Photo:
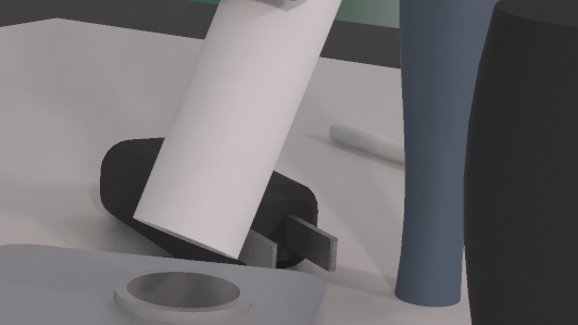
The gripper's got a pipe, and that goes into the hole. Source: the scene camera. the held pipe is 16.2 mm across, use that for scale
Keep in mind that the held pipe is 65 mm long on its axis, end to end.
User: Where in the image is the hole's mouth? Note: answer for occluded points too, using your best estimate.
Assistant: (183, 289)
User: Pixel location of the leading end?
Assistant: (185, 238)
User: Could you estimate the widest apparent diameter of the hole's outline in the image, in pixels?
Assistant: 114
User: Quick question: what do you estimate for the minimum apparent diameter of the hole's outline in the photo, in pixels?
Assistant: 36
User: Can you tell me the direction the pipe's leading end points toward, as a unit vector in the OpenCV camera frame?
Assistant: [-0.37, 0.93, 0.00]
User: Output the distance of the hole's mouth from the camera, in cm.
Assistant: 22.6 cm
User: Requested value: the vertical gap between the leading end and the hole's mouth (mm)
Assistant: 7.7
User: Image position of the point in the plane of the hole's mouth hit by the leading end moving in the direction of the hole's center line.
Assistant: (182, 289)
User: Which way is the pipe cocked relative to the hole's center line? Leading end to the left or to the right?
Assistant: left
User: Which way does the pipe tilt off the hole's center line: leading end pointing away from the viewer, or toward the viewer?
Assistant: toward
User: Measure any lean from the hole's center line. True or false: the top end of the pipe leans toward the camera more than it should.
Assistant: False
